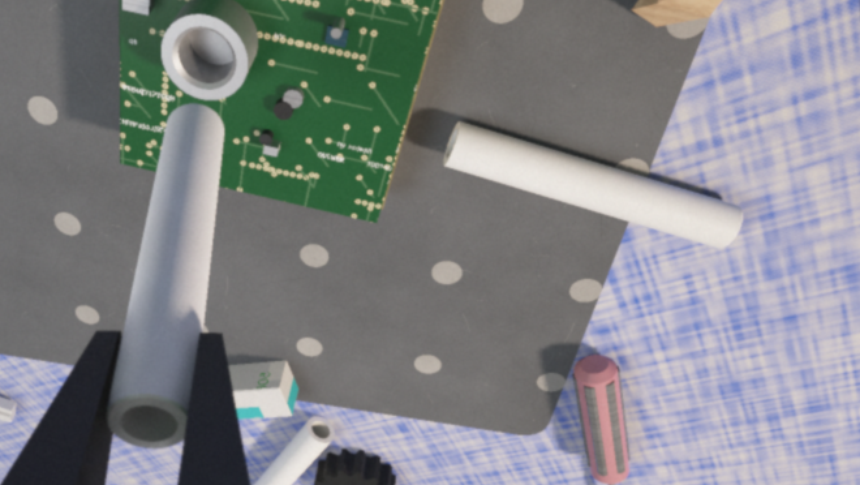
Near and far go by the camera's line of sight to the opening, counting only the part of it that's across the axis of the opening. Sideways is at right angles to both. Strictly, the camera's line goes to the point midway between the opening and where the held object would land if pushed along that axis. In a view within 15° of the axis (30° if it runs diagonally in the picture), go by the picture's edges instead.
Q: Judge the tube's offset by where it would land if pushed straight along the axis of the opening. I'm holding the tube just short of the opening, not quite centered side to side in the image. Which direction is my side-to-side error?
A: Rightward.
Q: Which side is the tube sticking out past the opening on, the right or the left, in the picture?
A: right
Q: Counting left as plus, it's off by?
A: -7.2 mm
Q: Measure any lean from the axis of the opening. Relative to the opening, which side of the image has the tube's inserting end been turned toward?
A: Left
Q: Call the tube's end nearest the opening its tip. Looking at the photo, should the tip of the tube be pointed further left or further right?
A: It should be pointed further right.
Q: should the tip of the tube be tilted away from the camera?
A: no
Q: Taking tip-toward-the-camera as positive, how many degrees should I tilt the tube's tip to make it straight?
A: 5.1 degrees
